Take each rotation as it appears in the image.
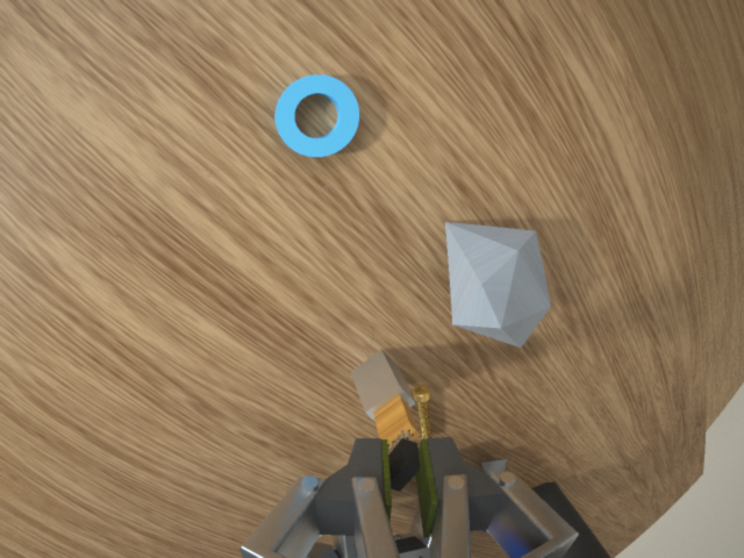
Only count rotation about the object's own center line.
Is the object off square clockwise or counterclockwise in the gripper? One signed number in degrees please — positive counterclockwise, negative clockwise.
-25.2
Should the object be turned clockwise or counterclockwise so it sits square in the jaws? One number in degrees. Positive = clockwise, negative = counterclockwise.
-25.2
